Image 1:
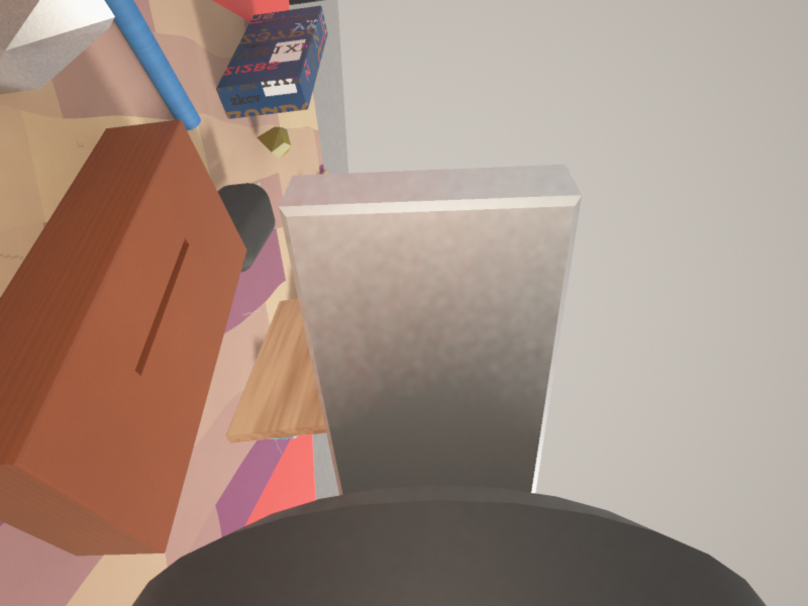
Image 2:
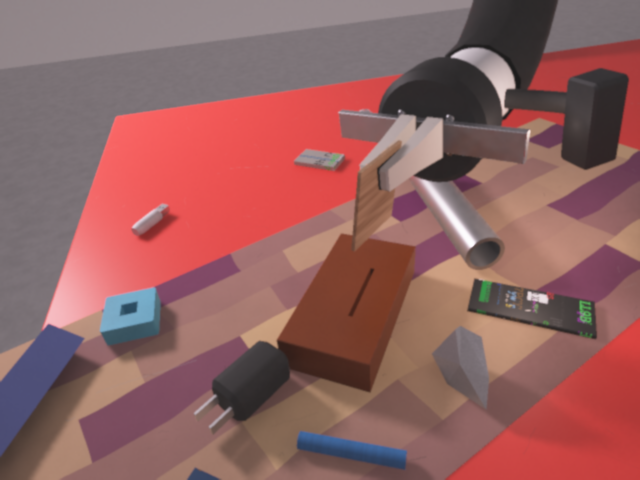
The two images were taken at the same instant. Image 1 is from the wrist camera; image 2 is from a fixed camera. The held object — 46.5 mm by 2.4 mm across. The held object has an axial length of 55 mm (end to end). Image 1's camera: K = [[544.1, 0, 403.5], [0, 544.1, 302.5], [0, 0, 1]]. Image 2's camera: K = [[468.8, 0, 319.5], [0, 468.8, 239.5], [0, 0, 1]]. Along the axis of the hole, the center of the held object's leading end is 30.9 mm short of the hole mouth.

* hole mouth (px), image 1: x=165, y=300
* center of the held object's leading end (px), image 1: x=257, y=362
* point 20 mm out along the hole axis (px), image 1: x=234, y=294
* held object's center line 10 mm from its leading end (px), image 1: x=296, y=357
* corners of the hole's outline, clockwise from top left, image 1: x=185, y=237, x=189, y=244, x=140, y=376, x=134, y=370
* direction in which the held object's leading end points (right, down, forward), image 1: [-0.97, 0.14, 0.18]
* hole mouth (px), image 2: x=362, y=291
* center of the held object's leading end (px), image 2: x=372, y=232
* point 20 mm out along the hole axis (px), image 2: x=361, y=267
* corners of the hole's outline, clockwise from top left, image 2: x=370, y=268, x=374, y=268, x=352, y=316, x=347, y=315
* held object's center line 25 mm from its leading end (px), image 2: x=375, y=200
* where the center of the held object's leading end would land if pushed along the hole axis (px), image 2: x=372, y=269
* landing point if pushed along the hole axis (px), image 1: x=138, y=370

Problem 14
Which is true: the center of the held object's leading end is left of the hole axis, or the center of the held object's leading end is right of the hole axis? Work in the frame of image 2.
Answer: right

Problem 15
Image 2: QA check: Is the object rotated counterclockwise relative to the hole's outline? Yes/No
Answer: No

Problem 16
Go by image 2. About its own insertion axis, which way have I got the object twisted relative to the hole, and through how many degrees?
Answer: Clockwise, through 13.5 degrees.

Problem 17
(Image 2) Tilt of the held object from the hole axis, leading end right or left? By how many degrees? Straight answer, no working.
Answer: 5.5° left

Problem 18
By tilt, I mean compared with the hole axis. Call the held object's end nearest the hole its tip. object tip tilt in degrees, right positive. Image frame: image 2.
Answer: -5.5

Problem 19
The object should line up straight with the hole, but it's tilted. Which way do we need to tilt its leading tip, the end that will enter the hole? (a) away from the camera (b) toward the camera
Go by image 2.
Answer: b

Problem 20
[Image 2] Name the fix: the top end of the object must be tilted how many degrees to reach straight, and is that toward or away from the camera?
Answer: 1.9 degrees away from the camera

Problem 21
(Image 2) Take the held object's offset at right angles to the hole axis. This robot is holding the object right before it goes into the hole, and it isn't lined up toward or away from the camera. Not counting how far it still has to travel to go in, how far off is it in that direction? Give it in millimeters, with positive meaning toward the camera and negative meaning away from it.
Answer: -21.6 mm

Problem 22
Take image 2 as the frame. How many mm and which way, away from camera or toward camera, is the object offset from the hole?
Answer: 21.6 mm away from the camera.
